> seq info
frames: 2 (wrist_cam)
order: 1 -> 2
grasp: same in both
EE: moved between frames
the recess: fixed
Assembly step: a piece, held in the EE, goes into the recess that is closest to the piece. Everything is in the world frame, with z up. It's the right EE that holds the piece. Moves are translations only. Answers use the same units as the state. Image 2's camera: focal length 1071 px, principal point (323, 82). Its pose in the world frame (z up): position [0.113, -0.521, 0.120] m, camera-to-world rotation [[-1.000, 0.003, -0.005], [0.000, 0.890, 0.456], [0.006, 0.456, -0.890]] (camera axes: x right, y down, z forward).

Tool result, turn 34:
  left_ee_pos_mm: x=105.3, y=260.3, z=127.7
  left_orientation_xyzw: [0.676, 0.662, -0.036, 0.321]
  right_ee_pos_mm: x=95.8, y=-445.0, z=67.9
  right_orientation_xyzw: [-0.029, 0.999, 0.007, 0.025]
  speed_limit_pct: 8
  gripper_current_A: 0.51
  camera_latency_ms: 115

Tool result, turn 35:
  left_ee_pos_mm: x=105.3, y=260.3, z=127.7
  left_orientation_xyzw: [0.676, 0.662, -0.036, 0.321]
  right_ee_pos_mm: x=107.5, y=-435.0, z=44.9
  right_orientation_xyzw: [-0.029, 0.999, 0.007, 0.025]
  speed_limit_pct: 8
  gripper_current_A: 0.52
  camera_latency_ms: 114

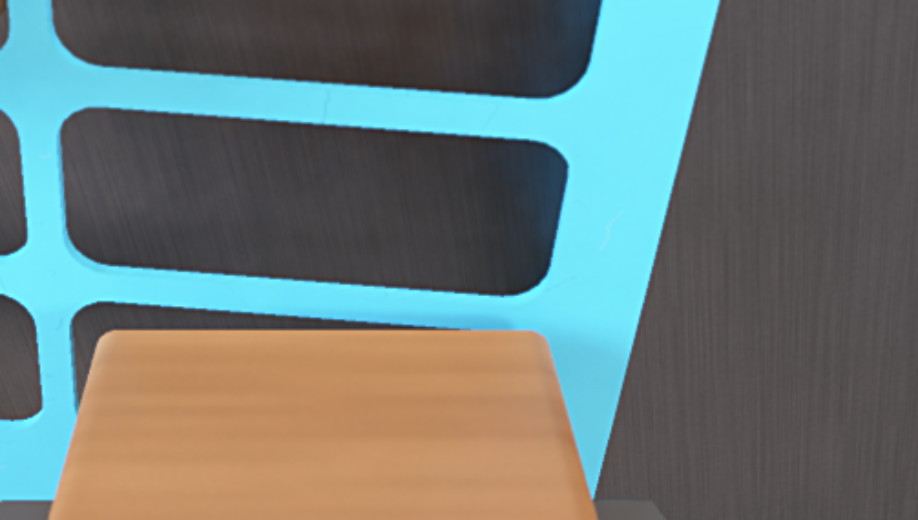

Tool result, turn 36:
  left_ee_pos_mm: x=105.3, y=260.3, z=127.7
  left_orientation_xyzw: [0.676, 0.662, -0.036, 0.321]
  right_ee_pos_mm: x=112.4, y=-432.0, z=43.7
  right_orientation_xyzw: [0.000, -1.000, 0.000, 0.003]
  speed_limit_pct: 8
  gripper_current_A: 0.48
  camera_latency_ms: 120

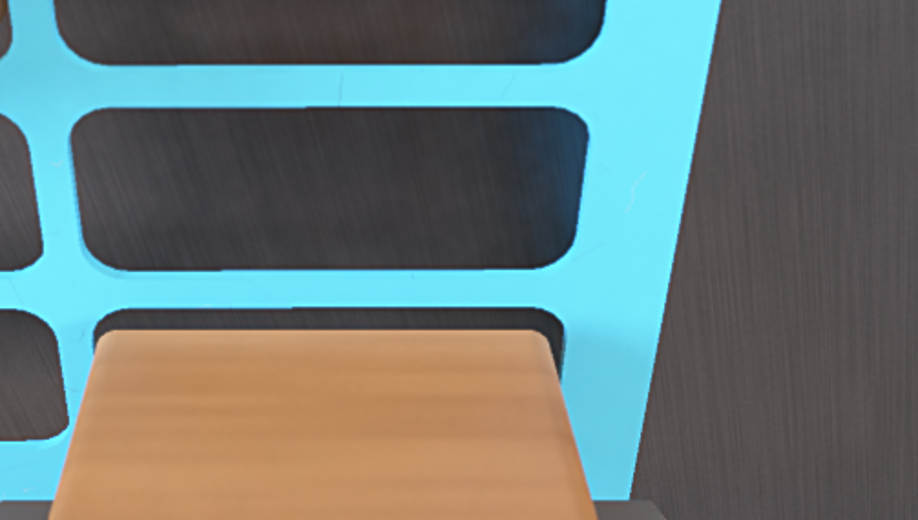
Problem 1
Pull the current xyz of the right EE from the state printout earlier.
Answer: x=112.4, y=-432.0, z=43.7
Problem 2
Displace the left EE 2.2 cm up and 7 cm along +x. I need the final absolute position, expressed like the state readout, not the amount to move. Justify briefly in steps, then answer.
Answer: Now at x=105.3, y=260.3, z=127.7
Move by x=70.0, y=0.0, z=22.0
x: 105.3 + 70.0 = 175.3
y: 260.3 + 0.0 = 260.3
z: 127.7 + 22.0 = 149.7
Answer: x=175.3, y=260.3, z=149.7
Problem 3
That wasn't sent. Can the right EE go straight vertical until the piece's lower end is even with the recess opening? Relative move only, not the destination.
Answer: x=0.0, y=0.0, z=-2.9
